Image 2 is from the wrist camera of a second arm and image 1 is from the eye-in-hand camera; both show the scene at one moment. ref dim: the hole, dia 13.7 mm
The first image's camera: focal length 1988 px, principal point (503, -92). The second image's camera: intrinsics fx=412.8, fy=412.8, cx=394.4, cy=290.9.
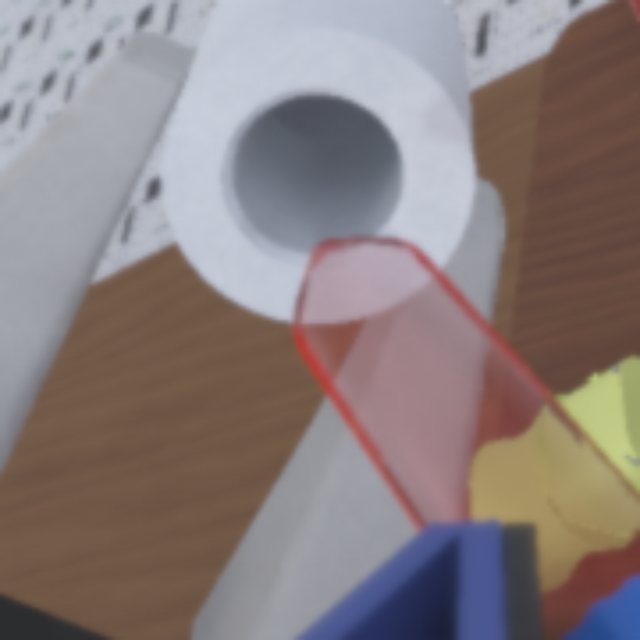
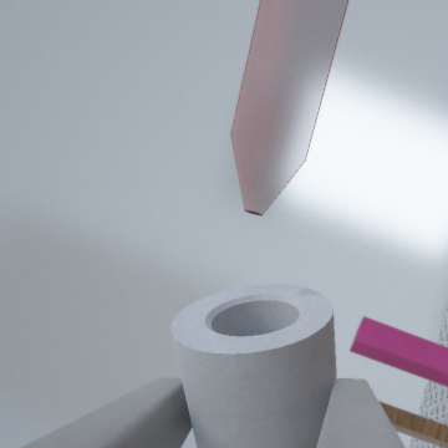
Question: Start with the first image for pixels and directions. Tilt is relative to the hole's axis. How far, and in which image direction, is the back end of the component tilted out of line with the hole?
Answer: 20° to the right
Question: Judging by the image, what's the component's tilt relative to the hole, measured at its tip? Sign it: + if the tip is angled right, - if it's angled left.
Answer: -20°
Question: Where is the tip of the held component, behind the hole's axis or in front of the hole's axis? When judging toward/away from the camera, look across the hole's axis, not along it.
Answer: In front
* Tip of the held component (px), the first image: (327, 256)
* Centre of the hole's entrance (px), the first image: (318, 179)
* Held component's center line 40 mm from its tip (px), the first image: (546, 540)
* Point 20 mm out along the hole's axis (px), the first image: (302, 283)
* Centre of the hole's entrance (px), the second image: (256, 313)
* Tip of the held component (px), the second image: (253, 212)
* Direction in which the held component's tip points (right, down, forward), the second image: [-0.32, 0.92, 0.23]
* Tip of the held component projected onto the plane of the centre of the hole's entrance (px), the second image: (265, 310)
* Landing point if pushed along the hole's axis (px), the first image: (337, 174)
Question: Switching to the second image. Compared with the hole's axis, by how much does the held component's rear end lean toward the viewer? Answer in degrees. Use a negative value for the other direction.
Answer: -2
